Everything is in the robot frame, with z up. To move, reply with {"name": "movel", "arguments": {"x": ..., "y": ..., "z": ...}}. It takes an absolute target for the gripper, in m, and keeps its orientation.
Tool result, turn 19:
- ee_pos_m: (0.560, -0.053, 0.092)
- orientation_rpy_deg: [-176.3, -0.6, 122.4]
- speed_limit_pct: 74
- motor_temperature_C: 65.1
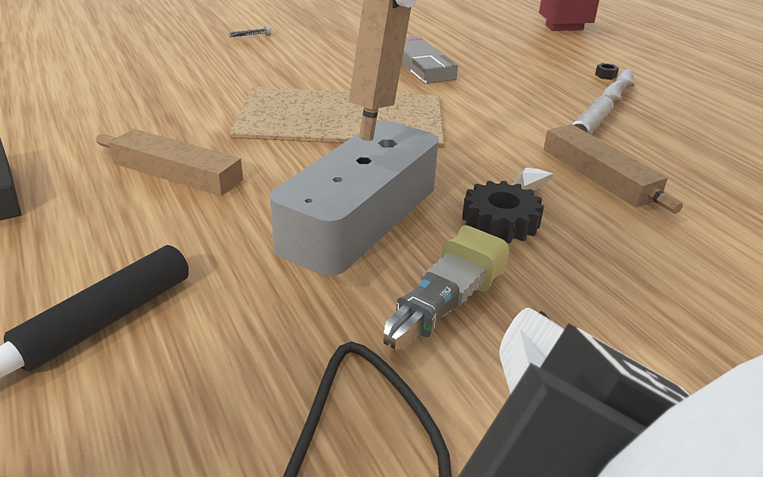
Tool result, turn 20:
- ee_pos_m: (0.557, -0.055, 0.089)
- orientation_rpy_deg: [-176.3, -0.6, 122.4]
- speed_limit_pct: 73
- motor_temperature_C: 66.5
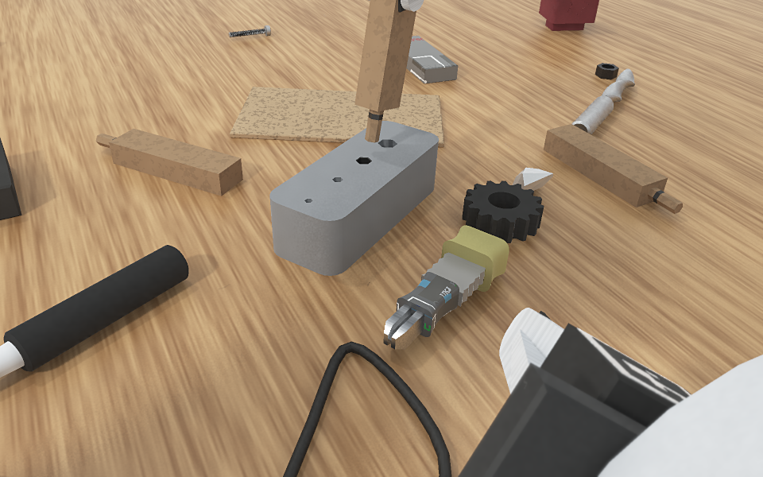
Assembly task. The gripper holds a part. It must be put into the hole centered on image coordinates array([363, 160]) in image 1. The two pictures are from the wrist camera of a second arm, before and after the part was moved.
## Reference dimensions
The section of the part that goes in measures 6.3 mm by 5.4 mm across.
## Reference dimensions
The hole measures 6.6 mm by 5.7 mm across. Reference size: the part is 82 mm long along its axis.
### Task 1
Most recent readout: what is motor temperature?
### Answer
66.5 C
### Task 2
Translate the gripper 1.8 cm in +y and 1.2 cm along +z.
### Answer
{"name": "movel", "arguments": {"x": 0.557, "y": -0.037, "z": 0.101}}
